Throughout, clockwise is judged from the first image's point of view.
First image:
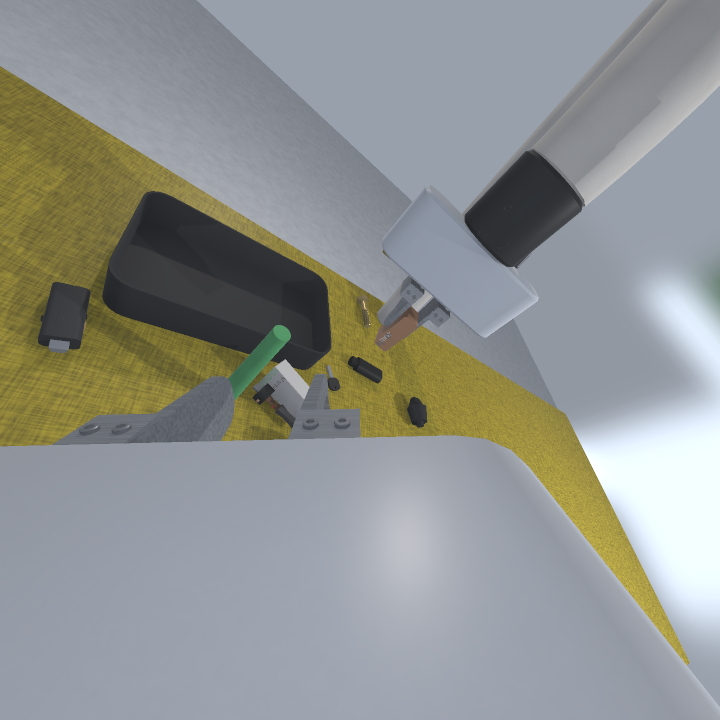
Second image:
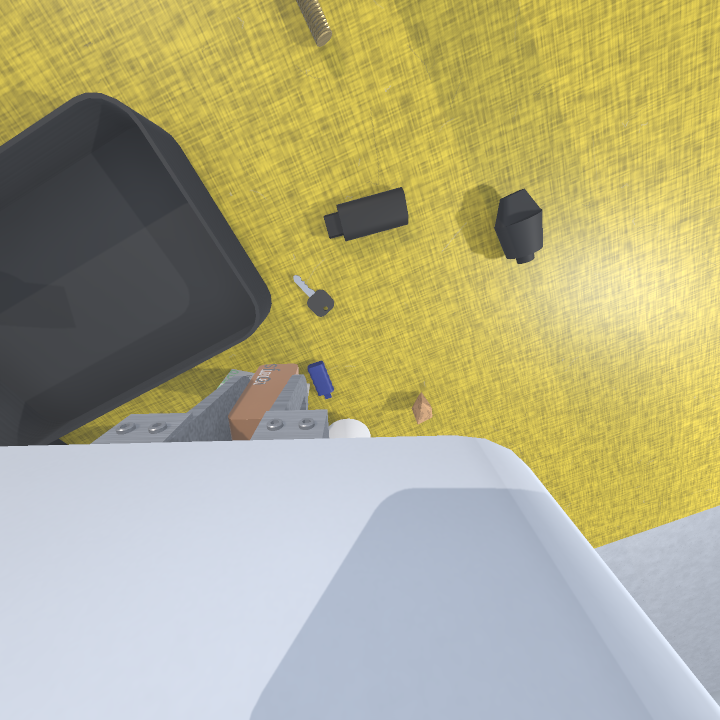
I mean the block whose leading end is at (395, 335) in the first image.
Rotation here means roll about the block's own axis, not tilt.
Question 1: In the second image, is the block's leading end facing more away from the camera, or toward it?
Away
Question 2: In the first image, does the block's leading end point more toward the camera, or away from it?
Toward
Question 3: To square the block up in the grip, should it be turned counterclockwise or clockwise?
Counterclockwise
